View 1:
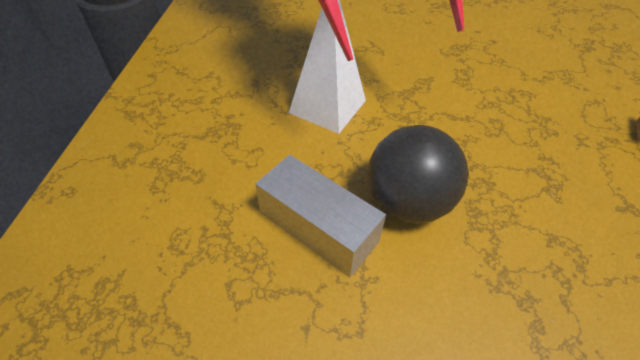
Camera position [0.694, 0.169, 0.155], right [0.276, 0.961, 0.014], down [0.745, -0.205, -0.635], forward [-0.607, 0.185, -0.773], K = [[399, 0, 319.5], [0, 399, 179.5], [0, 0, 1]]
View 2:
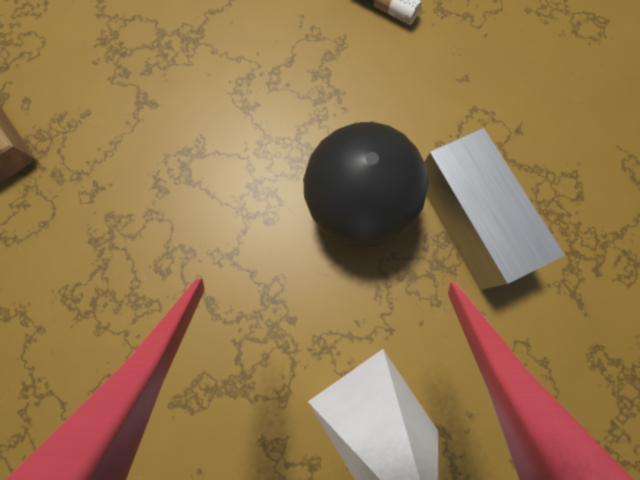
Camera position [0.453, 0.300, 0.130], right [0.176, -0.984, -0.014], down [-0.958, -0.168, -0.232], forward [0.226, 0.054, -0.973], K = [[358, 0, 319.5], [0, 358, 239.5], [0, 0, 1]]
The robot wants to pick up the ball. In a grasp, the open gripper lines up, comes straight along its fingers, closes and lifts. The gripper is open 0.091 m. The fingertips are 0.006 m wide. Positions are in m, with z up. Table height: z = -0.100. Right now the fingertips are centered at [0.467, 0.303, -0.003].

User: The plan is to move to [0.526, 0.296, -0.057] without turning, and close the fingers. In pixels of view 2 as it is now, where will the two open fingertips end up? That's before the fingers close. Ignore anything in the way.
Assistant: [273, 192] and [437, 194]

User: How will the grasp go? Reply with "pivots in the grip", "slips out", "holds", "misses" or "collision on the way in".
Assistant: holds

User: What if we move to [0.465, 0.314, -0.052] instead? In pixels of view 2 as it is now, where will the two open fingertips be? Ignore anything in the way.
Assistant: [212, 294] and [392, 297]

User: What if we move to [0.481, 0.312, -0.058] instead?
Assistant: [228, 266] and [399, 269]
